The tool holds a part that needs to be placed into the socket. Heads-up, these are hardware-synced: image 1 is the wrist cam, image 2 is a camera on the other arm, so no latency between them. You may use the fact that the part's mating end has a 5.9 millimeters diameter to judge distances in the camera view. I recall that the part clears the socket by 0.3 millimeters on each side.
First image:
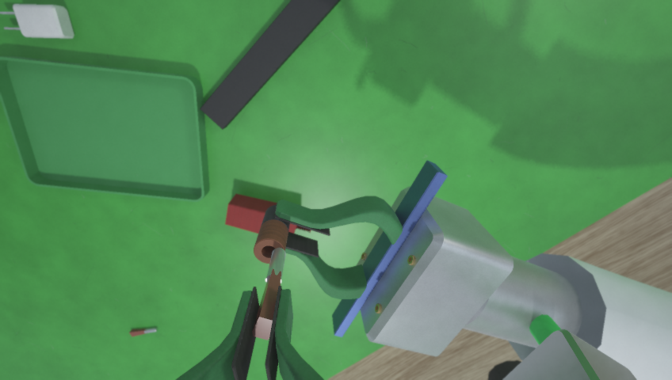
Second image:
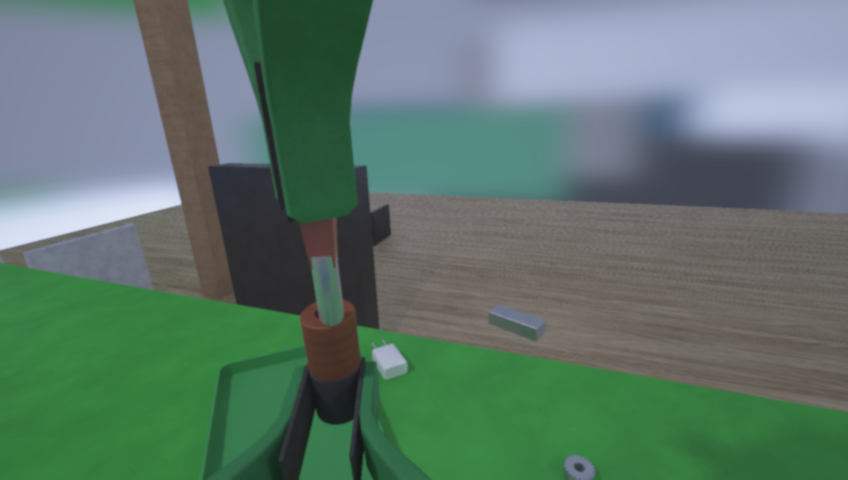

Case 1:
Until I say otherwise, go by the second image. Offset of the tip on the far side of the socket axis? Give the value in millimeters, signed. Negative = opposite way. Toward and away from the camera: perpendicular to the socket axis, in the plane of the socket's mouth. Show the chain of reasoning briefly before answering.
The second image: tip at [332, 320], socket at [327, 312]
The first image: tip at [279, 251], socket at [269, 251]
Let g be the gap along the axis, d the offset away from the second image's camera, and s the offset to the right in the second image
s ≈ 0.8 mm
In the second image it looks -2.2 mm out along the axis: 0.85 g + 0.52 d = -2.2
In the first image it looks 4.3 mm across the axis (right is positive): -0.99 d - 0.1 s = 4.3
Solving: g = 0.1 mm, d = -4.4 mm
So: -4.4
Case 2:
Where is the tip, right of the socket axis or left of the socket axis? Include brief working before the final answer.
Tip at [332, 320], socket at [327, 312]
Gap along the axis ≈ 0.1 mm
Pushed straight in, it lands at [332, 321]
Its miss has a component of 3.5 px right
Scale that way ≈ 4.19 px/mm
Offset = 3.5 / 4.19 = 0.8 mm
So: right
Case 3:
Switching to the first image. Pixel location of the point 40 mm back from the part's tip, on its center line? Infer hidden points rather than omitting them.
[263, 328]
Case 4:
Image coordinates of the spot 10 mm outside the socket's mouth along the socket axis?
[265, 266]
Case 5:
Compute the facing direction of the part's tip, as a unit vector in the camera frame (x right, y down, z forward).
[-0.04, -0.43, 0.90]
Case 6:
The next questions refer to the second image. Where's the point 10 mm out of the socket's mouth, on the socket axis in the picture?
[322, 276]
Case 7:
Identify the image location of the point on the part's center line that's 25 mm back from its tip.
[318, 223]
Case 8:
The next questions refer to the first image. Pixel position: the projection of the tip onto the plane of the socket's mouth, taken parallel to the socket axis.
[279, 251]
